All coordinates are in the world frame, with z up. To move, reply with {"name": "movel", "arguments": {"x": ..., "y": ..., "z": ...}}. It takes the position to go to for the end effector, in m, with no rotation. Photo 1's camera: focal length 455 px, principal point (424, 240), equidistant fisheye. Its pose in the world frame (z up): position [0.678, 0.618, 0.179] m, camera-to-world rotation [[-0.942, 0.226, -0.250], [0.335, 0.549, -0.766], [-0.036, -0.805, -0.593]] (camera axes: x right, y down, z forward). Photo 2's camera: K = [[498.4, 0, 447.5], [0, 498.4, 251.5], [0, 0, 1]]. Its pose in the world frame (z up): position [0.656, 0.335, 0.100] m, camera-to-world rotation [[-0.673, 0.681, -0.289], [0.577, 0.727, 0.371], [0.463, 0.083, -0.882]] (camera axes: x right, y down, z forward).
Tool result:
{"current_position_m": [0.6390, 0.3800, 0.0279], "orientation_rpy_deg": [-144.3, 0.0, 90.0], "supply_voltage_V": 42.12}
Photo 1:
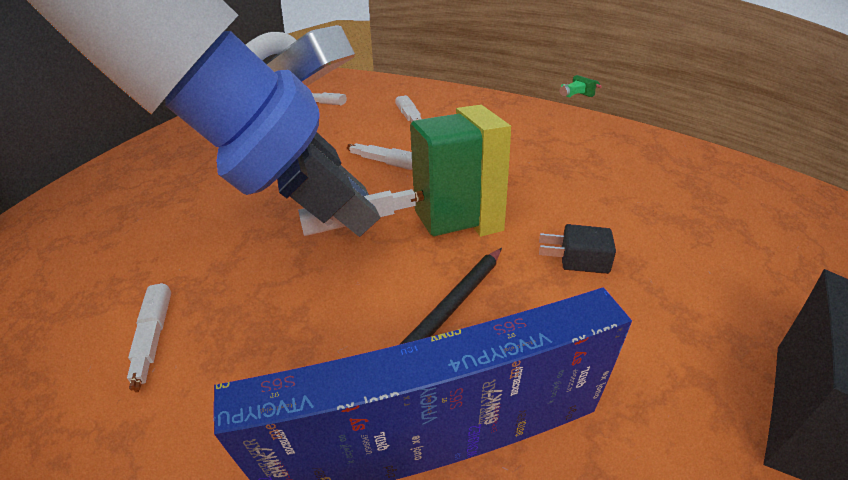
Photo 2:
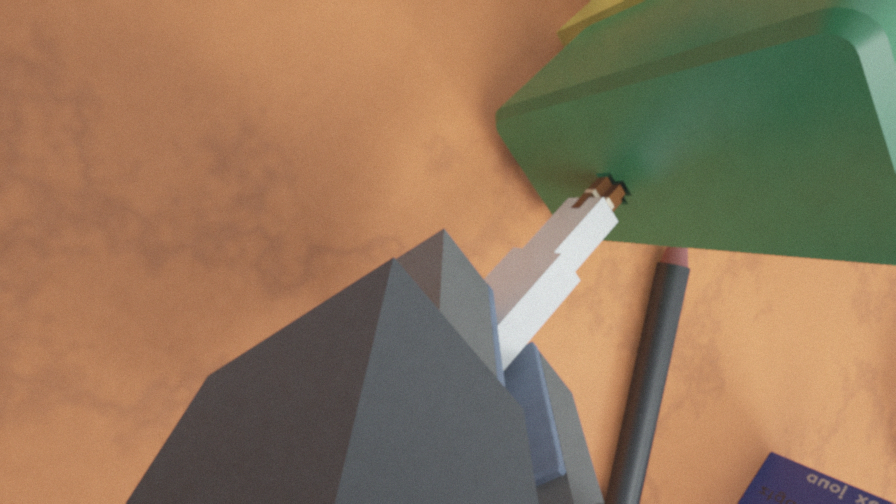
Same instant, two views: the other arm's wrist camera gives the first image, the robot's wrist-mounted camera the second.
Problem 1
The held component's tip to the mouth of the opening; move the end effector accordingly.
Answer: {"name": "movel", "arguments": {"x": 0.6388, "y": 0.3800, "z": 0.0282}}
